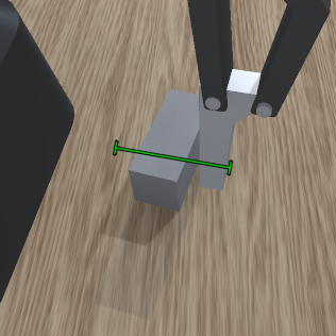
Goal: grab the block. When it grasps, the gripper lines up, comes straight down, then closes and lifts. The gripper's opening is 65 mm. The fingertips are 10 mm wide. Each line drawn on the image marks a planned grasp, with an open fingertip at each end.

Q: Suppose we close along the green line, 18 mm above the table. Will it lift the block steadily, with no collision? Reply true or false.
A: true
